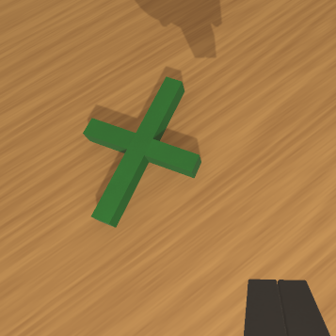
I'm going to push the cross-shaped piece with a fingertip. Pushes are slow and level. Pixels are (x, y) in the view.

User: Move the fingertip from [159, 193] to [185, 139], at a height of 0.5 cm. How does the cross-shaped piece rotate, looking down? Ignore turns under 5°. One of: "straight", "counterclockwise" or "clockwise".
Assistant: counterclockwise
